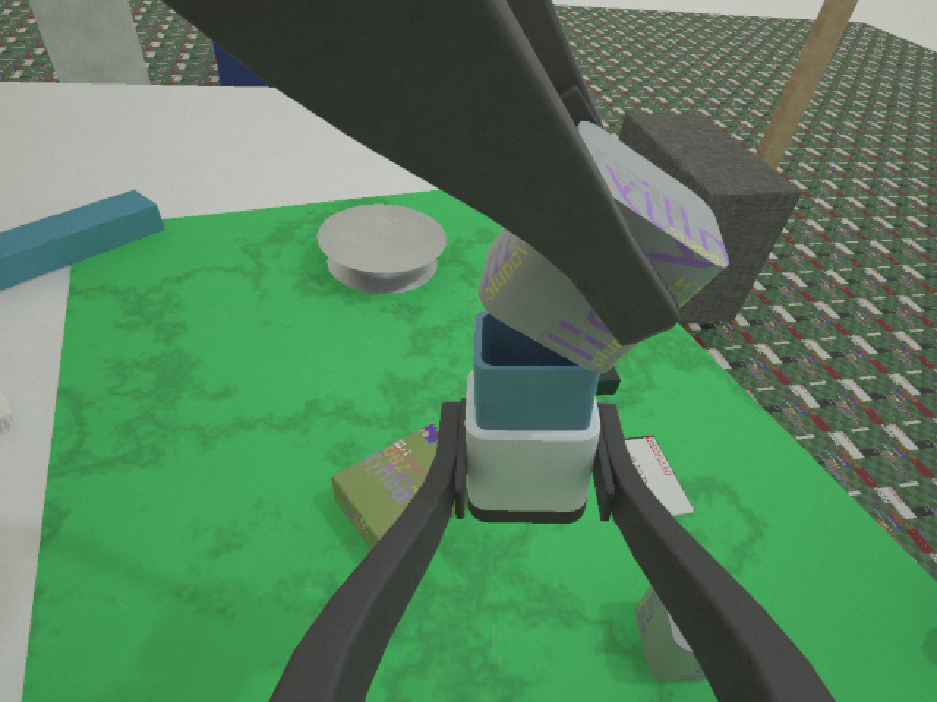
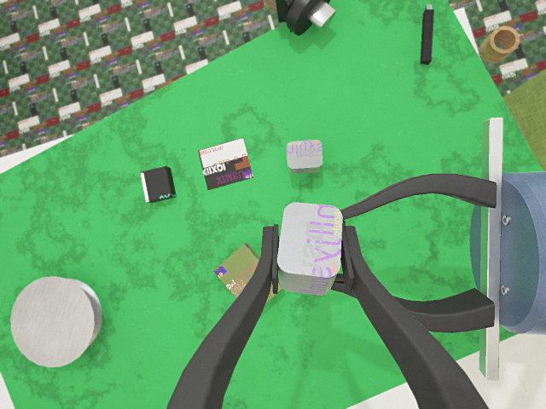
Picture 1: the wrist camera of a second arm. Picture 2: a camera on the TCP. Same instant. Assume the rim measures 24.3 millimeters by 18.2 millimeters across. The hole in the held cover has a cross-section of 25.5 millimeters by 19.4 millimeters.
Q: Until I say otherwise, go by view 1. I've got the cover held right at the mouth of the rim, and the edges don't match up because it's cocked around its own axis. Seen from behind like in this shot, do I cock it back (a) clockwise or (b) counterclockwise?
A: b
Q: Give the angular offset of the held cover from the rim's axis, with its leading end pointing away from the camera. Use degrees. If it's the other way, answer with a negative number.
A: 1
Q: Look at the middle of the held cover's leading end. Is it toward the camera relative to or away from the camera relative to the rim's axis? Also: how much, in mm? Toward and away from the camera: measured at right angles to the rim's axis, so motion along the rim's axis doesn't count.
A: 0 mm
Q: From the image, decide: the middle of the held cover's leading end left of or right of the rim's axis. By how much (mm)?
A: right, 2 mm
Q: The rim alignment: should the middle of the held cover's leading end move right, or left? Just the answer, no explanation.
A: left
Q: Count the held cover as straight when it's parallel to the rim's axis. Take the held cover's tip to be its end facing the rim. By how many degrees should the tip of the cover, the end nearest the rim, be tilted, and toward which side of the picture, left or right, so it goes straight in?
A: 31° to the right
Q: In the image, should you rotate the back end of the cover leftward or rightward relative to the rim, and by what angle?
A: Leftward, 31°
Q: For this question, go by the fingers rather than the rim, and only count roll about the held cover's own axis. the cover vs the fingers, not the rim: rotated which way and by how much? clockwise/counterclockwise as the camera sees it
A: clockwise, 7°
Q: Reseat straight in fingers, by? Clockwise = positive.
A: -7°
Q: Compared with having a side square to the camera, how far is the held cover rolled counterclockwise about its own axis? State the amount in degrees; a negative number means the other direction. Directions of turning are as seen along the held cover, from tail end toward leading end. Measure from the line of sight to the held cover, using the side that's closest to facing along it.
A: 21
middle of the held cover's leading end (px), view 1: (547, 307)
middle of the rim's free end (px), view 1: (535, 338)
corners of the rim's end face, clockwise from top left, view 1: (475, 310), (591, 310), (603, 370), (473, 369)
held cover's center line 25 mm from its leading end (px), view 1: (637, 208)
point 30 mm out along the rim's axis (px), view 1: (545, 198)
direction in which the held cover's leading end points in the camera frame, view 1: [-0.49, 0.58, 0.65]
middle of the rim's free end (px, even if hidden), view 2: (307, 262)
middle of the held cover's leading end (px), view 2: (307, 261)
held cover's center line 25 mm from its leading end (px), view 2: (310, 241)
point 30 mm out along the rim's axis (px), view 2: (307, 279)
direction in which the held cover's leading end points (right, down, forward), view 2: [0.04, 0.45, 0.89]
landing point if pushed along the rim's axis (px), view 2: (307, 258)
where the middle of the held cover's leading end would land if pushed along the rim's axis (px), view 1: (544, 337)
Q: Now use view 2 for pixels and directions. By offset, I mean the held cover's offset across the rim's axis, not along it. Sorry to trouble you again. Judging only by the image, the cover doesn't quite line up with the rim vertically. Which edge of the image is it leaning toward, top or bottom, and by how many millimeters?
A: Top, 2 mm
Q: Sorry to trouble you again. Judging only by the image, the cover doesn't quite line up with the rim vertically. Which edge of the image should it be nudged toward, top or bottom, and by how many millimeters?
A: Bottom, 2 mm
